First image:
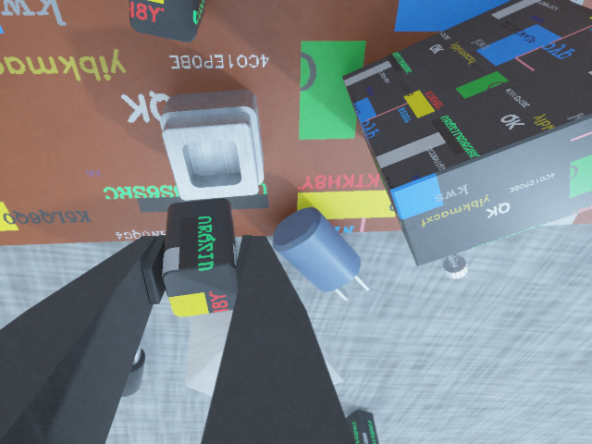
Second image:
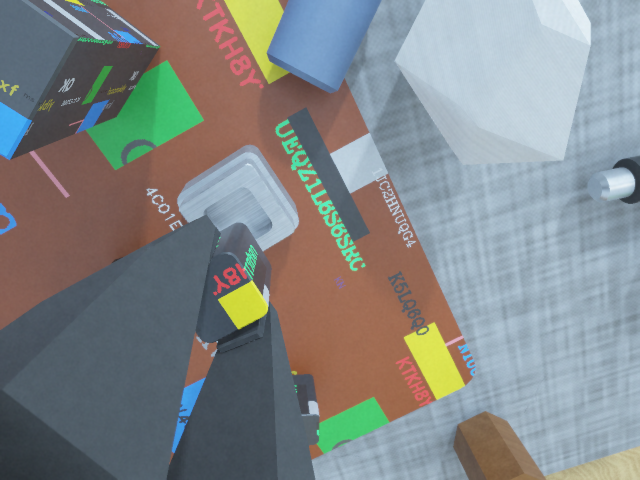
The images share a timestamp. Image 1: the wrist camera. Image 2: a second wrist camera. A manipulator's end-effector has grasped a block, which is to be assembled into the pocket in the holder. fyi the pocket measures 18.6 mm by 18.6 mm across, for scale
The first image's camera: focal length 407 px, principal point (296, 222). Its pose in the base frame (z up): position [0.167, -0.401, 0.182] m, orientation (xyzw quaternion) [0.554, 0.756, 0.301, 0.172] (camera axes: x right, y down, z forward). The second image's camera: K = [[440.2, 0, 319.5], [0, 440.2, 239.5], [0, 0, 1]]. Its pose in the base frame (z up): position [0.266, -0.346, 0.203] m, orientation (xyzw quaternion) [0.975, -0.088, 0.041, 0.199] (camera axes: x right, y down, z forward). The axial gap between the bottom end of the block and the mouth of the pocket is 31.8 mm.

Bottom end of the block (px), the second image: (232, 260)
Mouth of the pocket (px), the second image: (238, 220)
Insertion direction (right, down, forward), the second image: [-0.12, -0.38, 0.92]

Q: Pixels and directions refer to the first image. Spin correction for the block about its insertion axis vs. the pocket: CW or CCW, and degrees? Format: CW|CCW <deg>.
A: CCW 2.7

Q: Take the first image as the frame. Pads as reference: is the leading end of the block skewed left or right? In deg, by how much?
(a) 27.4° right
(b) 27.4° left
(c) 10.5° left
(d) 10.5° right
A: c
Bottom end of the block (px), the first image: (202, 223)
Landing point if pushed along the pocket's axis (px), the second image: (238, 221)
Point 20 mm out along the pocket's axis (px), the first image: (207, 199)
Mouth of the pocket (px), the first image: (213, 164)

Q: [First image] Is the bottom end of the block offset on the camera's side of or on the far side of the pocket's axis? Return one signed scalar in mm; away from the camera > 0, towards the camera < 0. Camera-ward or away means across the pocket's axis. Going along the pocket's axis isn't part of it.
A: 0

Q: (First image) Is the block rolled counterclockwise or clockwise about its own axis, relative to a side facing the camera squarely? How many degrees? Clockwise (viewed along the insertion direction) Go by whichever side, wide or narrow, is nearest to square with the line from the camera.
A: Counterclockwise, 7.5°
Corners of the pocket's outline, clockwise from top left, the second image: (199, 212), (245, 183), (275, 227), (231, 254)
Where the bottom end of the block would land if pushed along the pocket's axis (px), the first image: (212, 164)
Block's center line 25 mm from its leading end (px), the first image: (204, 289)
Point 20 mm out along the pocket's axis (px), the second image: (234, 242)
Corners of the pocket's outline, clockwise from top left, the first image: (180, 143), (235, 139), (242, 184), (192, 188)

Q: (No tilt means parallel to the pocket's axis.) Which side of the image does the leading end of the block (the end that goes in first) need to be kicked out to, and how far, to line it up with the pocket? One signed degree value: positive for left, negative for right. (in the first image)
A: -6.2°
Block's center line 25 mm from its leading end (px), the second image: (218, 297)
